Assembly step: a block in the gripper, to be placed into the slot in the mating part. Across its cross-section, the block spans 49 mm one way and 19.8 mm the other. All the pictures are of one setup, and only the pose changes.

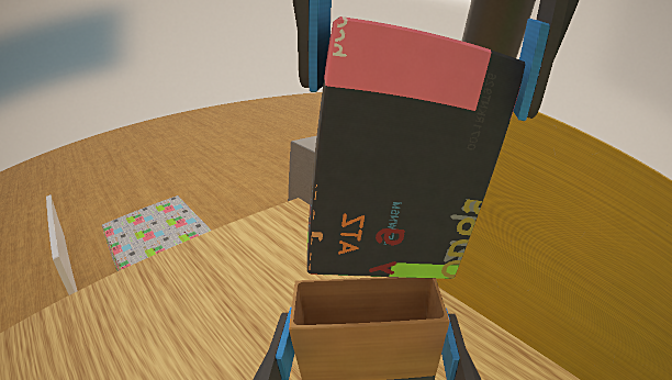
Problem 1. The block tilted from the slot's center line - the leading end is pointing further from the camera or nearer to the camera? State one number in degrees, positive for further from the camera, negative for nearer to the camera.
-1.4
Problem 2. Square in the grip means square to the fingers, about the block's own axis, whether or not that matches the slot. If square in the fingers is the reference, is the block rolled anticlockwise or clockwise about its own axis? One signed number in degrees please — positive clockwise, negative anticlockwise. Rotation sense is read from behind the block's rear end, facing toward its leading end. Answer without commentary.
-16.0
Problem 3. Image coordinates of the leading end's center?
(379, 259)
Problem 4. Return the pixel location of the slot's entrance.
(367, 299)
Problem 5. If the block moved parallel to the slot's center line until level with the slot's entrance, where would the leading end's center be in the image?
(378, 288)

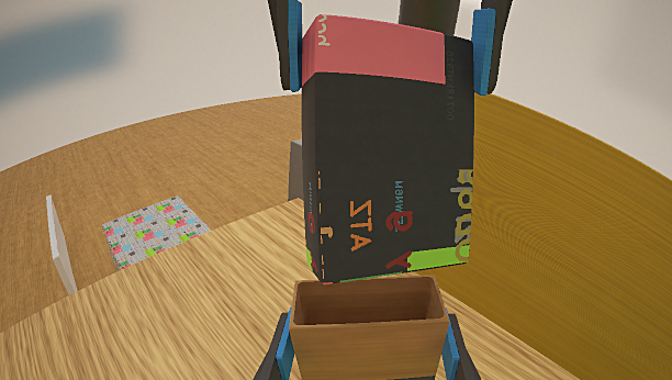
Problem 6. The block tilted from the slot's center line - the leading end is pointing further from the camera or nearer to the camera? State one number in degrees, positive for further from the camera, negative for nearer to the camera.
-20.6
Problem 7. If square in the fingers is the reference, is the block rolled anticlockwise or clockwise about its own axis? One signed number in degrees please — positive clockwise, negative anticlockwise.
-17.8
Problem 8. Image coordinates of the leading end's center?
(389, 264)
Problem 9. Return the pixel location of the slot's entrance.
(367, 299)
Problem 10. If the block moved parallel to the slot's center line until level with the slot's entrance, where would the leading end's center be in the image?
(387, 301)

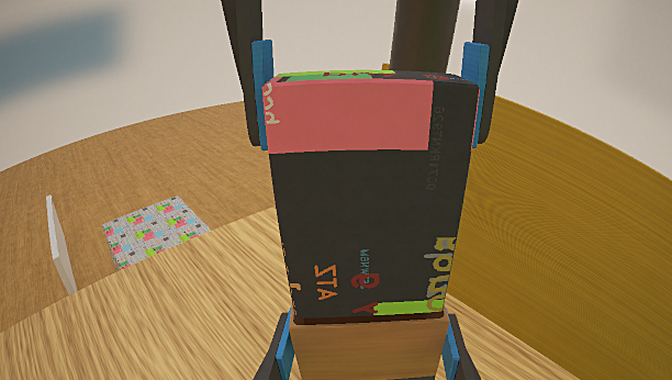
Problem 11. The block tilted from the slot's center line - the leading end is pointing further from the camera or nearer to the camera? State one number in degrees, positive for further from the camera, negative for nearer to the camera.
0.0
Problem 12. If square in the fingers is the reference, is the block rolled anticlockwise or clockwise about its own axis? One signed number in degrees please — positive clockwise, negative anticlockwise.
0.0
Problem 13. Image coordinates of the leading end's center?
(367, 296)
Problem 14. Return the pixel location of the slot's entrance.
(367, 299)
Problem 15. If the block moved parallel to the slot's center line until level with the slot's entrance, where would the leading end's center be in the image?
(367, 299)
